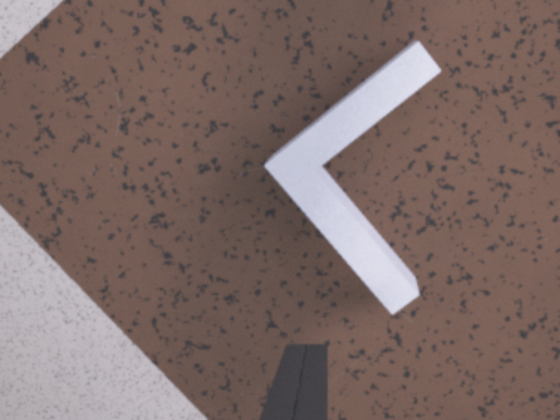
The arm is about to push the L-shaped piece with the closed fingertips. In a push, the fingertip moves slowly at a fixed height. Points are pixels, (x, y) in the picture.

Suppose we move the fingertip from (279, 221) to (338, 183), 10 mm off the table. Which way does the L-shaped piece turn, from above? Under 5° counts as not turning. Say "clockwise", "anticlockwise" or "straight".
straight
